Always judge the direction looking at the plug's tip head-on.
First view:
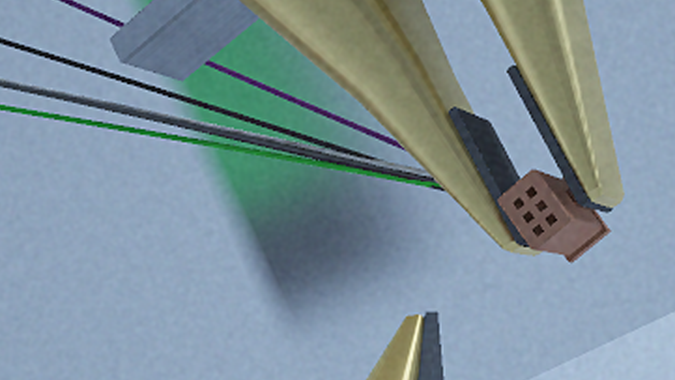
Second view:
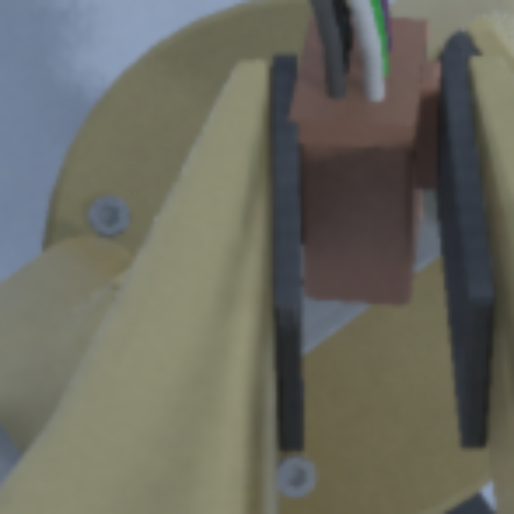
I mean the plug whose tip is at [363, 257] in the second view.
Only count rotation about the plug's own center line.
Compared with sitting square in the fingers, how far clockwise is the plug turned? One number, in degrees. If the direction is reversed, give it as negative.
-8
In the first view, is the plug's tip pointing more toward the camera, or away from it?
toward
